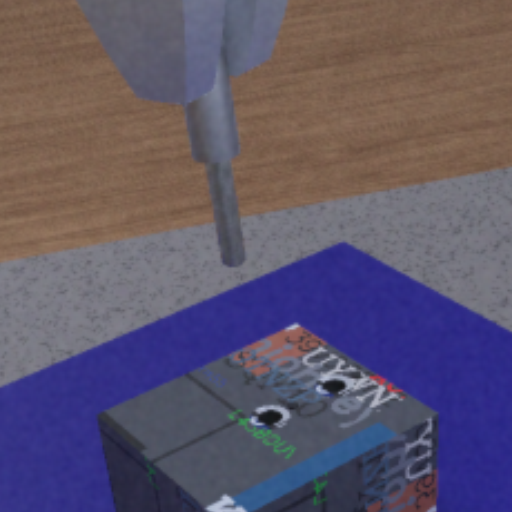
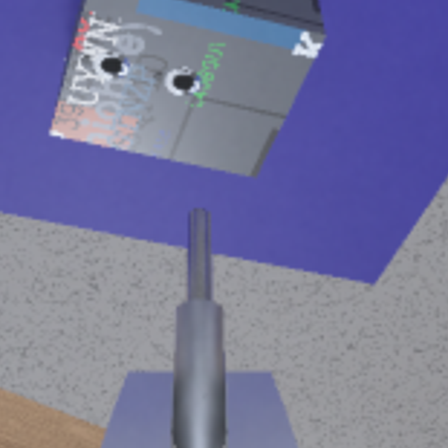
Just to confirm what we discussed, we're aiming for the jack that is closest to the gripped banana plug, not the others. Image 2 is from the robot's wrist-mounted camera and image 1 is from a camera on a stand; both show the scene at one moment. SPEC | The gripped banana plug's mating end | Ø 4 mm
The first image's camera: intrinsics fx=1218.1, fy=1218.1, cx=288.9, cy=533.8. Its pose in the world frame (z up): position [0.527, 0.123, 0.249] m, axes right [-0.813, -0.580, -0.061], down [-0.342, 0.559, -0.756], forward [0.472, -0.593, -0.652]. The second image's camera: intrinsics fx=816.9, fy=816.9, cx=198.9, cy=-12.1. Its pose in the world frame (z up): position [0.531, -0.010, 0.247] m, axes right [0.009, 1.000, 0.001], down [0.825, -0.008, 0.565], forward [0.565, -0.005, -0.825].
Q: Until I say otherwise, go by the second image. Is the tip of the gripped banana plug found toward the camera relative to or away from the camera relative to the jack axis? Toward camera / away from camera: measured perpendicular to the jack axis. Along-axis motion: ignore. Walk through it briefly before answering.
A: The second image: tip at (199, 212), jack at (183, 81)
The first image: tip at (234, 263), jack at (269, 417)
Let g be the gap along the axis, d the offset away from the second image's camera, and s the offset to the right in the second image
s ≈ 3.2 mm
In the second image it looks 22.0 mm out along the axis: 0.66 g + 0.76 d - 0.01 s = 22.0
In the first image it looks -3.5 mm across the axis (right is positive): -0.76 d - 0.65 s = -3.5
Solving: g = 31.2 mm, d = 1.9 mm
Answer: away
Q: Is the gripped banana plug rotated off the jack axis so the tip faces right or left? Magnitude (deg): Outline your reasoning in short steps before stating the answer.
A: Tip at (199, 212)
30 mm back along its center line: (199, 392)
If it were straight, that would be at (199, 383)
The difference has a component of 0.1 px right
At about 7.15 px/mm, that's 0.1 / 7.15 = 0.0 mm
Its back end leans asin(0.0 / 30) = 0° that way
Answer: 0°
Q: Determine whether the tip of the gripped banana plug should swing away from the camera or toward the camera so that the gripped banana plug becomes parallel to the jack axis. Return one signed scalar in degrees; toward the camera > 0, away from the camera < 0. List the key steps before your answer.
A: Tip at (199, 212)
30 mm back along its center line: (199, 392)
If it were straight, that would be at (199, 383)
The difference has a component of 9.1 px away from the camera
At about 3.92 px/mm, that's 9.1 / 3.92 = 2.3 mm
Its back end leans asin(2.3 / 30) = 4° that way, so its tip points toward the camera
Answer: -4
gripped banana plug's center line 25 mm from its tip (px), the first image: (208, 107)
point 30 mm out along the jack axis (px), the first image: (256, 265)
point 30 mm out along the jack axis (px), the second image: (180, 198)
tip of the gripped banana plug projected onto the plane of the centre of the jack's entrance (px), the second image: (199, 89)
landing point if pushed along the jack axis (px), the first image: (250, 423)
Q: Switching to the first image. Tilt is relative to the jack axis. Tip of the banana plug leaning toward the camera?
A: Yes
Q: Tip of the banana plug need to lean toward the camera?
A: No
